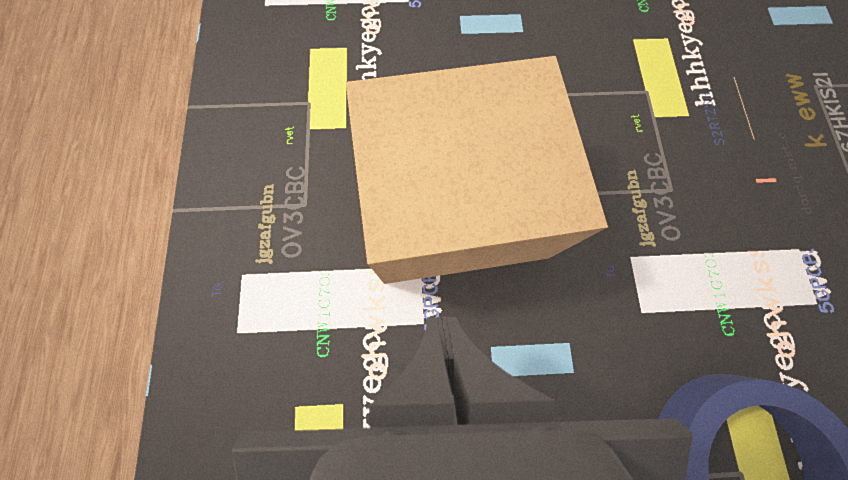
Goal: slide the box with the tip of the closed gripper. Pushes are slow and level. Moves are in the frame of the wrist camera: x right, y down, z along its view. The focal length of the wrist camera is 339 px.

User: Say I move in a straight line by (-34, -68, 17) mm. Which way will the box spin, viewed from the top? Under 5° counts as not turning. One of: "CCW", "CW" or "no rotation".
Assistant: CW

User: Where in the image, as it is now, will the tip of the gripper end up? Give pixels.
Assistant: (371, 186)

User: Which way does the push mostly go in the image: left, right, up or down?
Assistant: up

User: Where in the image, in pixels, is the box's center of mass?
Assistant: (460, 181)

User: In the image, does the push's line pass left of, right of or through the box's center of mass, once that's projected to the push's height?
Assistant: Left of it
